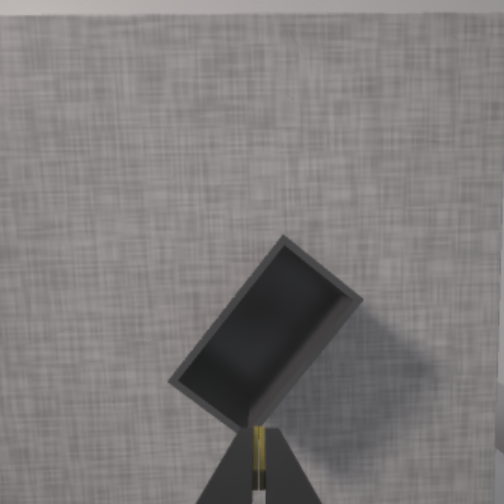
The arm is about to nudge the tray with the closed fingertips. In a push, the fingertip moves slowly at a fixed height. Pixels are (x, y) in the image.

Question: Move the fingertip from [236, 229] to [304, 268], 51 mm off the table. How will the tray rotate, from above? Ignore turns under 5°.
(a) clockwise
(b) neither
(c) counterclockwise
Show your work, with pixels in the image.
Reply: In the image, it goes mostly right.
The center of mass is at [264, 330]. Projected to the push's height, it's at [265, 339].
The push's line passes above the center of mass.
Pushing right, above the center of mass, turns it clockwise.
Answer: a
